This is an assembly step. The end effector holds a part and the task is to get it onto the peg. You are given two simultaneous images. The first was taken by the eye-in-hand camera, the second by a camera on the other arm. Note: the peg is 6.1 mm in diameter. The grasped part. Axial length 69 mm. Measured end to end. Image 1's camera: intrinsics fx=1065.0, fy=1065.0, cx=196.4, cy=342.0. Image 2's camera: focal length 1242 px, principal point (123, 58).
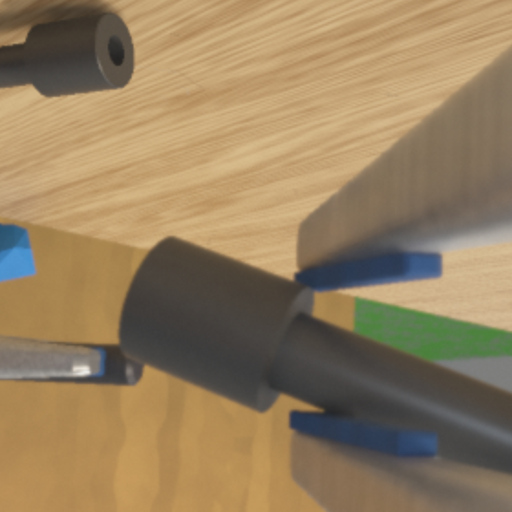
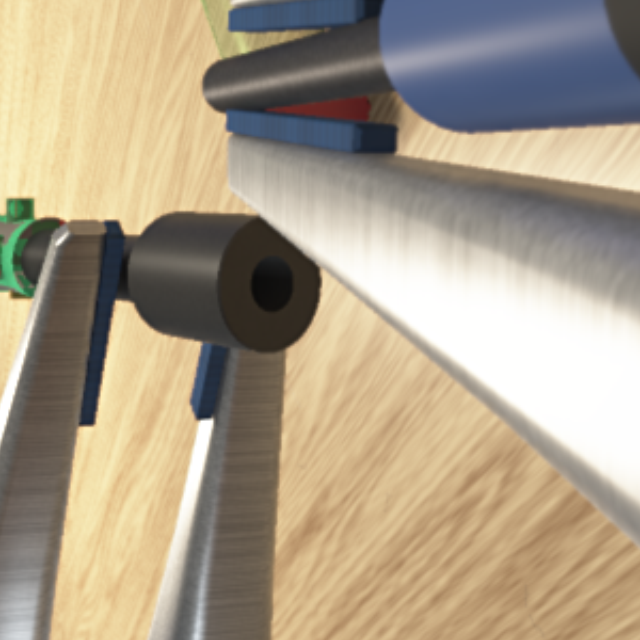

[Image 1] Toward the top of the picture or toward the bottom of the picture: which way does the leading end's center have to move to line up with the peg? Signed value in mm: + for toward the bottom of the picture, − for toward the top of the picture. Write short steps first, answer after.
Leading end at (150, 296), peg at (138, 365)
Gap along the axis ≈ 10.0 mm
Pushed straight on, it lands at (76, 295)
Its miss has a component of 68.1 px toward the top of the picture
Scale that way ≈ 7.34 px/mm
Offset = 68.1 / 7.34 = 9.3 mm
=> 9.3
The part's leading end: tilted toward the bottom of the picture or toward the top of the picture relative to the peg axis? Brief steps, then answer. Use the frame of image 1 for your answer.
Leading end at (150, 296)
30 mm back along its center line: (377, 386)
If it were straight, that would be at (395, 300)
The difference has a component of 86.5 px toward the bottom of the picture
At about 8.72 px/mm, that's 86.5 / 8.72 = 9.9 mm
Its rear end leans asin(9.9 / 30) = 19° that way, so its leading end points toward the top of the picture
=> up
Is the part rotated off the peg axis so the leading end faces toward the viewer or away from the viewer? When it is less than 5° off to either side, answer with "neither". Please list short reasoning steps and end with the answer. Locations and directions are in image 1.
If it were straight, the part would be seen about 69° from end-on
It's seen about 69° from end-on
Its rear end leans 69 - 69 = 0°
=> neither
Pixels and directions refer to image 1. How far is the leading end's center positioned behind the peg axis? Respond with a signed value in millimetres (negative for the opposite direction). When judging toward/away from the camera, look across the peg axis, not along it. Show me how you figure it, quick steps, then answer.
Image 1: leading end at (150, 296), peg at (138, 365)
Image 2: leading end at (272, 284), peg at (225, 86)
Let g be the gap along the axis, d the offset away from image 1's camera, and s the offset downward in image 1
s ≈ -9.3 mm
In image 1 it looks 1.1 mm out along the axis: 0.93 g + 0.36 d + 0.01 s = 1.1
In image 2 it looks 23.6 mm across the axis (down is positive): -0.98 d - 0.22 s = 23.6
Solving: g = 9.8 mm, d = -22.0 mm
=> -22.0
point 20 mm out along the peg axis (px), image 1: (271, 370)
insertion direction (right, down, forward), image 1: [-0.95, -0.03, 0.31]
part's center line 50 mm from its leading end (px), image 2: (55, 259)
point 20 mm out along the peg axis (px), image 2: (173, 97)
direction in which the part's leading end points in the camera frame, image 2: [0.55, -0.08, -0.83]
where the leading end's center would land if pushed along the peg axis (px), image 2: (305, 292)
